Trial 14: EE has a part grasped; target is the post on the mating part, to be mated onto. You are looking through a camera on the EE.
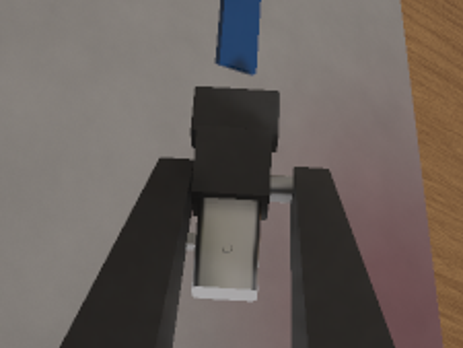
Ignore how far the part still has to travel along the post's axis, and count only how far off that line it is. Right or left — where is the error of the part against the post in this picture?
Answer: Right
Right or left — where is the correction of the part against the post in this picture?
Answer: Left
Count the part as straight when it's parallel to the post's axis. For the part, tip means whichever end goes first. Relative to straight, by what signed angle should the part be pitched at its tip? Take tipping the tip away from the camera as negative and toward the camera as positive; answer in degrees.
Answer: +8°
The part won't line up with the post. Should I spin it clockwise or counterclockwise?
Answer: Spin it 37° clockwise.
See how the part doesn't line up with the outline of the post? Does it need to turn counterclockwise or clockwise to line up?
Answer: clockwise
